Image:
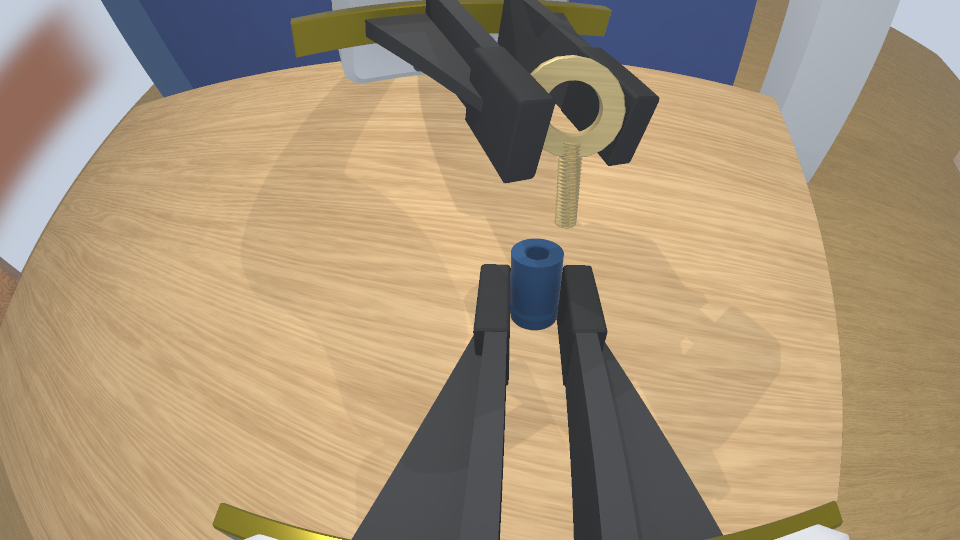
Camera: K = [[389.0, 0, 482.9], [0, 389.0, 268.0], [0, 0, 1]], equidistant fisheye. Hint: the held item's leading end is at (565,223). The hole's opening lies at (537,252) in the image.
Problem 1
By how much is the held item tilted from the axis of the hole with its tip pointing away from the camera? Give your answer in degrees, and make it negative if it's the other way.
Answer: 0
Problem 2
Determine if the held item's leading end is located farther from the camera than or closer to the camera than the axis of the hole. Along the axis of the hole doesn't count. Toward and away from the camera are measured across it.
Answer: Farther
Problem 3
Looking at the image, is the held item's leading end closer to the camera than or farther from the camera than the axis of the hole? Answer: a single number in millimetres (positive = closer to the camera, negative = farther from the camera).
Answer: -3
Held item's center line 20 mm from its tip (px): (570,151)
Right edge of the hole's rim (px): (549,253)
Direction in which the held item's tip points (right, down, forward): [0.03, 0.81, 0.58]
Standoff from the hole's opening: 8 mm
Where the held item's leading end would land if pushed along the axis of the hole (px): (563,248)
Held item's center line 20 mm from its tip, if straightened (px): (570,151)
